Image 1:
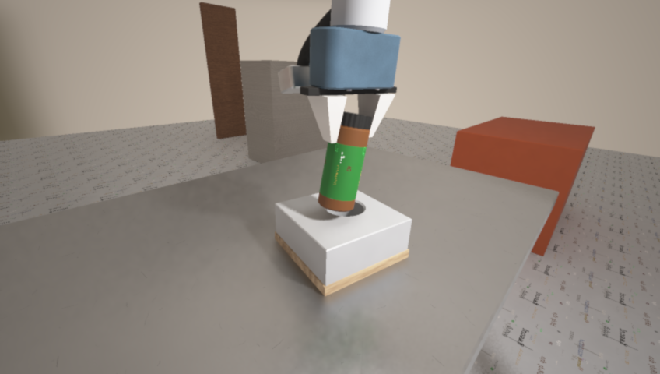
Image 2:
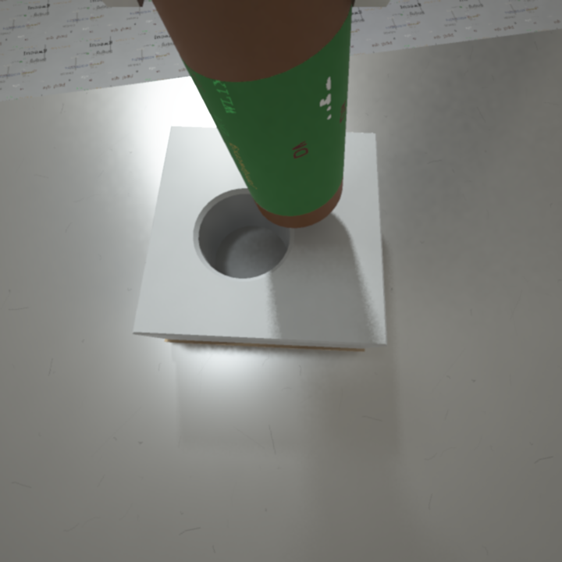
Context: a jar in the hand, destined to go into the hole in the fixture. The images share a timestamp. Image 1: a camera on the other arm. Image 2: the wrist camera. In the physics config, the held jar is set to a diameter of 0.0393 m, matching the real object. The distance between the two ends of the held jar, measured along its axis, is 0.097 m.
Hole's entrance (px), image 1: (344, 206)
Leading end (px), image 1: (335, 205)
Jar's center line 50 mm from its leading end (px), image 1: (344, 160)
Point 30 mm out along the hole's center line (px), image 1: (346, 182)
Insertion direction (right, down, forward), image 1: [-0.02, 0.92, 0.39]
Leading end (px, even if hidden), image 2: (297, 190)
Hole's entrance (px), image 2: (243, 232)
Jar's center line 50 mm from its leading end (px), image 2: (275, 86)
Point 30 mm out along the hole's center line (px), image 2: (233, 198)
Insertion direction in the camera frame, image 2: [0.00, 0.26, 0.97]
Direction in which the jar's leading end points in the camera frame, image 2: [0.18, 0.26, 0.95]
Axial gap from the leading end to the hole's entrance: 14.2 mm
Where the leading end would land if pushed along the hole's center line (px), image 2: (296, 206)
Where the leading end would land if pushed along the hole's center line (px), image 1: (335, 217)

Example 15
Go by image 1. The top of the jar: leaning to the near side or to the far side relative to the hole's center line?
Far side

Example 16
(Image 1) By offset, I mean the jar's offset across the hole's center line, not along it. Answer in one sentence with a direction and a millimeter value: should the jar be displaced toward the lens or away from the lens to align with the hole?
It should be displaced 27.2 mm away from the lens.

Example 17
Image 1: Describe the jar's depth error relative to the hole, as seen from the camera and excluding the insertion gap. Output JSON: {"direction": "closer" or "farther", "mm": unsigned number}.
{"direction": "closer", "mm": 27.2}

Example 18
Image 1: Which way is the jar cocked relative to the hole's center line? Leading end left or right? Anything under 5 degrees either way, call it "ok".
Left
